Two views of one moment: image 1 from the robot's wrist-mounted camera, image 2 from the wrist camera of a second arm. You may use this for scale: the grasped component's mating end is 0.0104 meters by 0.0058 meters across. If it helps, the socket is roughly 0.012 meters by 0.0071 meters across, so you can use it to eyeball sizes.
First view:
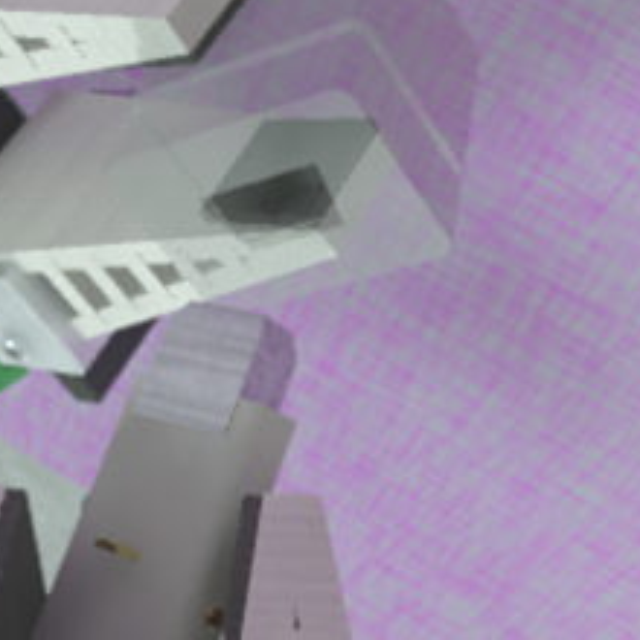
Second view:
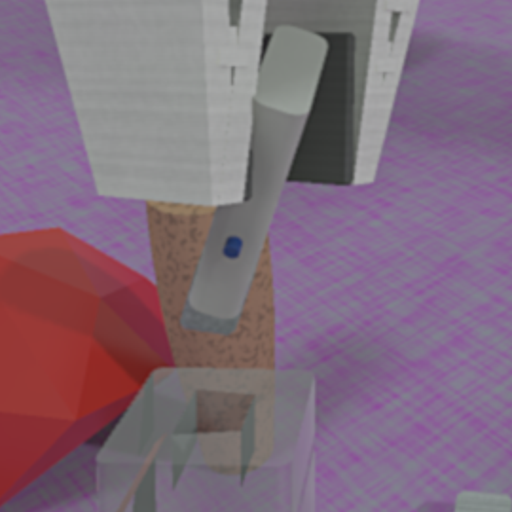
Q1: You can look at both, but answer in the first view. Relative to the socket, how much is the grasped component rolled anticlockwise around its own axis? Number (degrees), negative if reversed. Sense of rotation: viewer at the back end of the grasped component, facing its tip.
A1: +1

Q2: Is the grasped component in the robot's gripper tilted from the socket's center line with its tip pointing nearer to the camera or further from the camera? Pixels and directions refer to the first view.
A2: nearer
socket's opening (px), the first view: (276, 210)
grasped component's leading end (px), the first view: (245, 317)
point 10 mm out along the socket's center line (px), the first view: (252, 298)
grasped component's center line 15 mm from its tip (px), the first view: (173, 507)
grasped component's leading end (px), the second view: (213, 308)
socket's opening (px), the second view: (216, 411)
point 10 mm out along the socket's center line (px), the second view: (215, 325)
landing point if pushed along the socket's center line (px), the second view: (215, 411)
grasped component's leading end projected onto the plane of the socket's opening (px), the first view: (275, 209)
